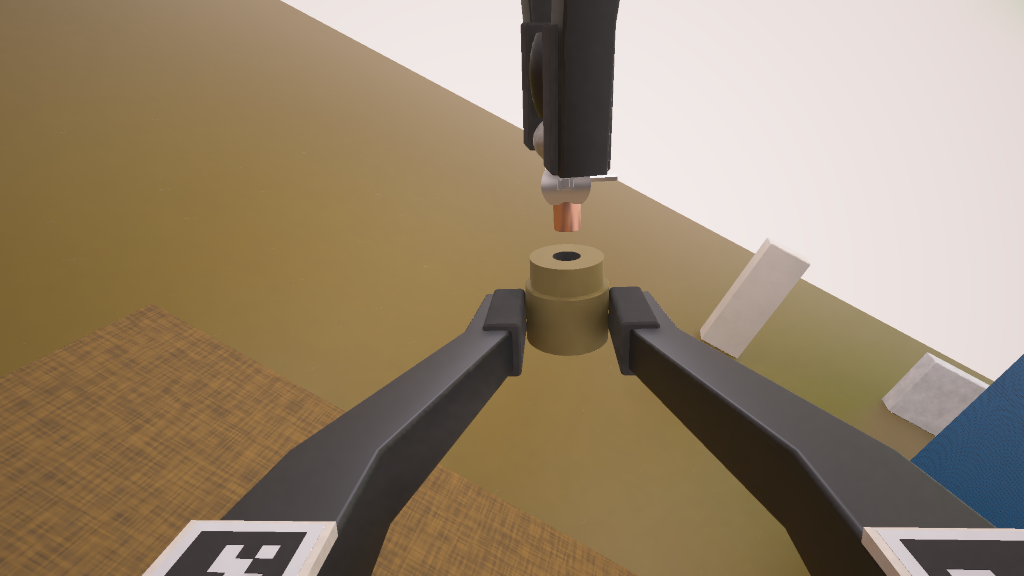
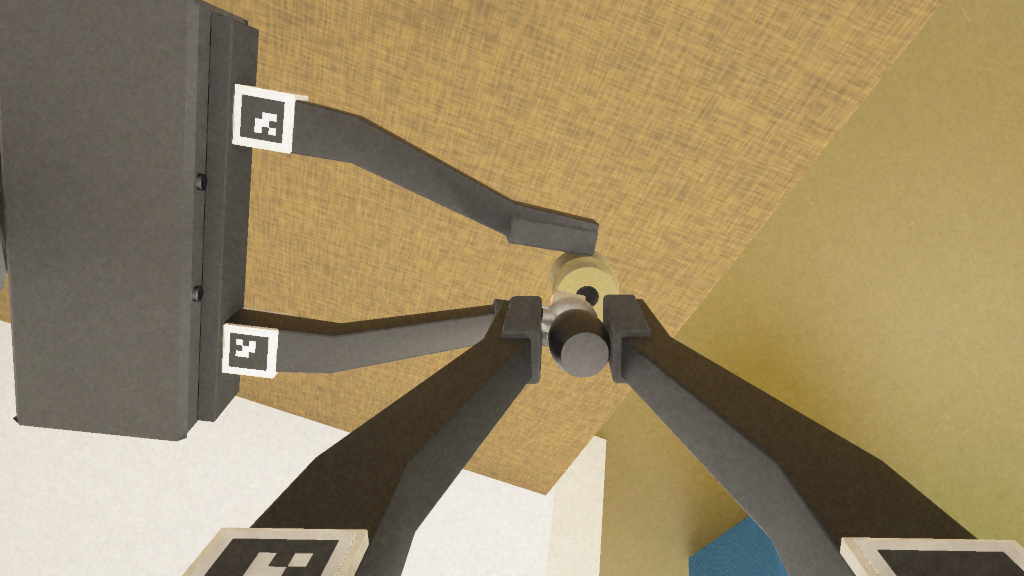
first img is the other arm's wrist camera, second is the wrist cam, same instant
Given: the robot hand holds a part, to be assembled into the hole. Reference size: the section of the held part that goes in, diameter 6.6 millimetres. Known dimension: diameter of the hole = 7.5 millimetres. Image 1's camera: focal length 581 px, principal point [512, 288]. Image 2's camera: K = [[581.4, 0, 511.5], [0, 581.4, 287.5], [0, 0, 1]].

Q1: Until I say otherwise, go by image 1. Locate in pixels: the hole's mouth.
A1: [566, 256]
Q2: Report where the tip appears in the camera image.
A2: [567, 229]
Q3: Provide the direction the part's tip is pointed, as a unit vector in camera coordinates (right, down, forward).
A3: [0.06, 0.95, 0.32]
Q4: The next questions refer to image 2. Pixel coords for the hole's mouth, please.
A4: [587, 297]
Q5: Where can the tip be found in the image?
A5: [560, 301]
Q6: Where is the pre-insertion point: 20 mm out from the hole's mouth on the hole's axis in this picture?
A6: [593, 316]
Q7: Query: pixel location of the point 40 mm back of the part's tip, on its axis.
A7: [581, 348]
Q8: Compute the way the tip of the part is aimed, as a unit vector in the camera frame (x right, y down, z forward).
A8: [-0.05, -0.26, 0.97]
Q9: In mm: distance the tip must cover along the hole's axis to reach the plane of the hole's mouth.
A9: 10 mm
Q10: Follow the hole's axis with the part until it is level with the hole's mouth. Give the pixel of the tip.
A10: [559, 292]
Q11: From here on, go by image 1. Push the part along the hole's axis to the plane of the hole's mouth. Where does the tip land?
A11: [567, 268]
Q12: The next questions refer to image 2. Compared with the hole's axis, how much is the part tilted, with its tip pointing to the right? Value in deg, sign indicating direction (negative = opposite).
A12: -4
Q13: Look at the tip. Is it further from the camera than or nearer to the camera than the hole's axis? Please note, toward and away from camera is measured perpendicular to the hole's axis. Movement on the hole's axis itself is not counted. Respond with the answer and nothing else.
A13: Nearer
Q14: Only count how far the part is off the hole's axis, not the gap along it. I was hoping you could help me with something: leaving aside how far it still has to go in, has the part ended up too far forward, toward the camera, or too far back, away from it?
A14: forward
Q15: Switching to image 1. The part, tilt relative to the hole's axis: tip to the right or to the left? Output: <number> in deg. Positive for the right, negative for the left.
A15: +1
